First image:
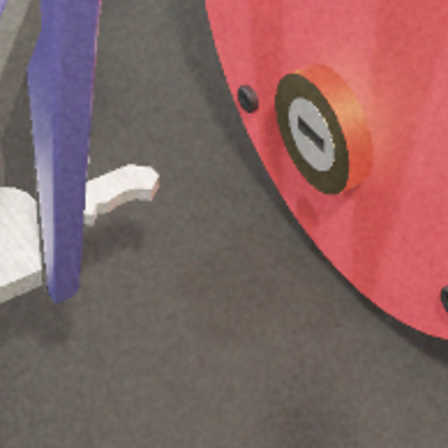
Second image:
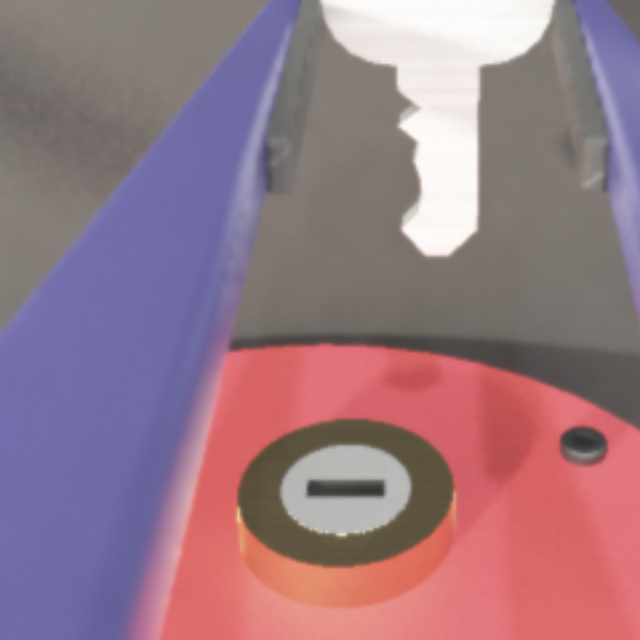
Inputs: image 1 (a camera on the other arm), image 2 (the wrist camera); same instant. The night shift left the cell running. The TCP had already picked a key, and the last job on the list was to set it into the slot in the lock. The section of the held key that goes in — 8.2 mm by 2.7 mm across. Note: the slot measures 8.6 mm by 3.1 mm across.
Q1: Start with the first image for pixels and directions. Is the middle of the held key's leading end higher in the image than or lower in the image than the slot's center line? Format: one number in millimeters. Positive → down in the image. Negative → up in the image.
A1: -3.8
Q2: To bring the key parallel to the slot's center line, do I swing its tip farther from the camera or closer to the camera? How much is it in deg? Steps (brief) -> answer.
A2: If it were straight, the key would be seen about 68° from end-on
It's seen about 68° from end-on
Its back end leans 68 - 68 = 0°
Final answer: 0 degrees
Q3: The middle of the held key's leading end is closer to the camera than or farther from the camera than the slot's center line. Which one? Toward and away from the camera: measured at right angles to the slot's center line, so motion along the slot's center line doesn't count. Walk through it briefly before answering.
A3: The first image: tip at [155, 177], slot at [311, 134]
The second image: tip at [437, 247], slot at [346, 487]
Let g be the gap along the axis, d the offset away from the first image's camera, and s the offset downward in the first image
s ≈ -3.8 mm
In the first image it looks 29.0 mm out along the axis: 0.89 g + 0.46 d = 29.0
In the second image it looks 10.4 mm across the axis (right is positive): 0.75 d - 0.66 s = 10.4
Solving: g = 27.1 mm, d = 10.5 mm
Final answer: Farther
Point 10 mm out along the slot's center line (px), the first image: [265, 153]
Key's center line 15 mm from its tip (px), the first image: [81, 207]
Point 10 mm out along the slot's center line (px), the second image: [343, 412]
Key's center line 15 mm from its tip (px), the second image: [437, 119]
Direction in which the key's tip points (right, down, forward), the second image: [0.00, 0.94, 0.35]
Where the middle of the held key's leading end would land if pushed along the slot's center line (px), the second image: [437, 457]
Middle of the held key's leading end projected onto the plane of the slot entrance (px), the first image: [279, 125]
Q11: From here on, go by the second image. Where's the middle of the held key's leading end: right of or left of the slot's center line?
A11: Right
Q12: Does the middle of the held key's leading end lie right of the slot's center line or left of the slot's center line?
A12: Right
